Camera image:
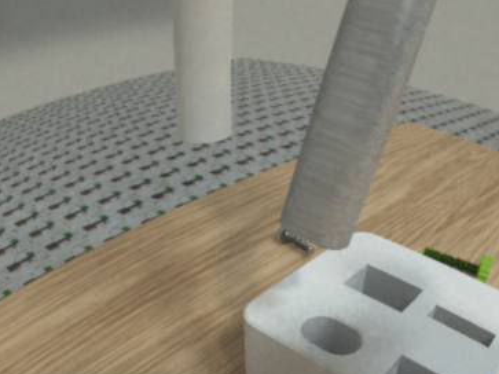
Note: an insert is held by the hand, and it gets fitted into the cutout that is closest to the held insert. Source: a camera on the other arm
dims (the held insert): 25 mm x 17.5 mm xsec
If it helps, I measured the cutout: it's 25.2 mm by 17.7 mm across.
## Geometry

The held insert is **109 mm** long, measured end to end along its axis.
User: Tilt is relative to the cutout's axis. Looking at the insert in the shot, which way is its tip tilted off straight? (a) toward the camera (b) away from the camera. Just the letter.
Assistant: a

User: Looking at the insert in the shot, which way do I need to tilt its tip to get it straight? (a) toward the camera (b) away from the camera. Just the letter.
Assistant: b

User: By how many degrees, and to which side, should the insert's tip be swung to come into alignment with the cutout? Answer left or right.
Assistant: 13 degrees, right

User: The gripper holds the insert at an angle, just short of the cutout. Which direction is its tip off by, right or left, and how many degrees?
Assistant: Left, 13 degrees

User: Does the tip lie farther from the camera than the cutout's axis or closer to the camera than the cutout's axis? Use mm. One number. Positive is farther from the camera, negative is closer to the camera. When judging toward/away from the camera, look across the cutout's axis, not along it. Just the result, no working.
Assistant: 1.1

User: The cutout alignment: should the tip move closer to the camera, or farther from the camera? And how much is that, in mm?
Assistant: 1.1 mm closer

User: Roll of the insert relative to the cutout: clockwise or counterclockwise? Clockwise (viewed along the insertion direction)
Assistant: Counterclockwise

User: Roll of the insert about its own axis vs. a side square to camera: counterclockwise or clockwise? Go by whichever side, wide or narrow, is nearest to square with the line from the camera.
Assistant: Clockwise

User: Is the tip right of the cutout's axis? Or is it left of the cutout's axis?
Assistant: Left

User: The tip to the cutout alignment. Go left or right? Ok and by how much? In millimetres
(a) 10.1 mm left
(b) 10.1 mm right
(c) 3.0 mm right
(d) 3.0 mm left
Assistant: b
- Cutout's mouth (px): [331, 332]
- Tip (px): [313, 235]
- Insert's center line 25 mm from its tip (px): [336, 165]
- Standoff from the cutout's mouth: 41.1 mm
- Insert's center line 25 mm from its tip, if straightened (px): [318, 165]
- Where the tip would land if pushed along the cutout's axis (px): [305, 328]
